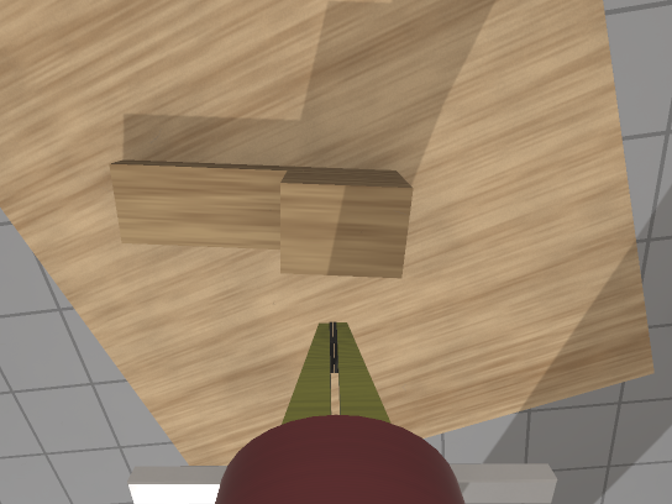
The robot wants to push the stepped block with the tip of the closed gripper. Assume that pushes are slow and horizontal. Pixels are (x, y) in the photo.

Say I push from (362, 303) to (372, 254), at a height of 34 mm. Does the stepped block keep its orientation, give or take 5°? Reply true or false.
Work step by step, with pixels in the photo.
In the photo, it goes mostly up.
The center of mass is at (293, 213). Projected to the push's height, it's at (290, 225).
The push's line passes right of the center of mass.
Pushing up, right of the center of mass, turns it counterclockwise.
Answer: false
